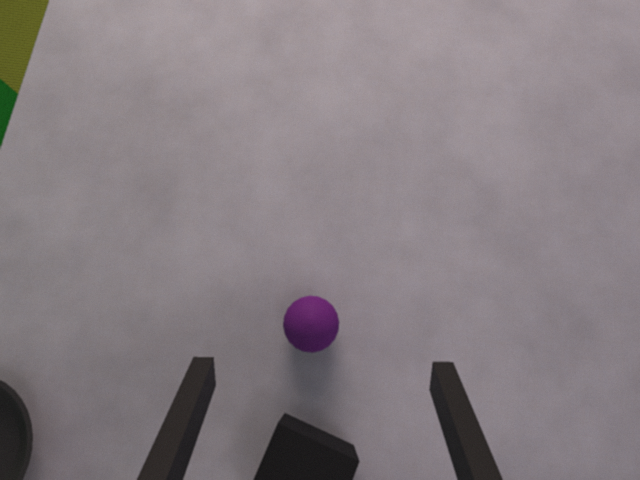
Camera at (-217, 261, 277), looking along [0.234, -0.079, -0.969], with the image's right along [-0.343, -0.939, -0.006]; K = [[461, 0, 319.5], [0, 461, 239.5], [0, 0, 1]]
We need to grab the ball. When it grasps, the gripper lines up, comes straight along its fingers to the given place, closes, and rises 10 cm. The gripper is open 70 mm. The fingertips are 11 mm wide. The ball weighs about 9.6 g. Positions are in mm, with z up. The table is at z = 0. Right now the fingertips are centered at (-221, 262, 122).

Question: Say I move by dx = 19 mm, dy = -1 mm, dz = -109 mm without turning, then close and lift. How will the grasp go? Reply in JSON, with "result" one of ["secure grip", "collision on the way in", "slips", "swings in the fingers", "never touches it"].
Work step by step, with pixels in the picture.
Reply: Open fingertips: (250, 331) and (375, 334)
Their height above the table: 13 mm
Way in: clear.
The fingers overlap it by 15 mm from their tips.
Width at the pads: 30 mm
Once gripped, the pads press on it head-on.
Weight: about 9.6 g
Center of mass: (311, 323)
The pads can hold that.
Answer: {"result": "secure grip"}

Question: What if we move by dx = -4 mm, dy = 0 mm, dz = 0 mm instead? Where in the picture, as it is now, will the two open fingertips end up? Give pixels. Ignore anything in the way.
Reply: (218, 383) and (435, 387)

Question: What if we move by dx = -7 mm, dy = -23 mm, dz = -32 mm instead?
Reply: (295, 363) and (473, 367)

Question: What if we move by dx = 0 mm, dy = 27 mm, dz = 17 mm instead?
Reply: (109, 406) and (356, 412)

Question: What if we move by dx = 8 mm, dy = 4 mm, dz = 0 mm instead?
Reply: (197, 352) and (411, 356)

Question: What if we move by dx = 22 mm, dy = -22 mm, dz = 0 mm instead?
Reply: (257, 284) and (463, 288)

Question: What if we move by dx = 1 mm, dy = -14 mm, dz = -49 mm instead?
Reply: (271, 353) and (433, 356)
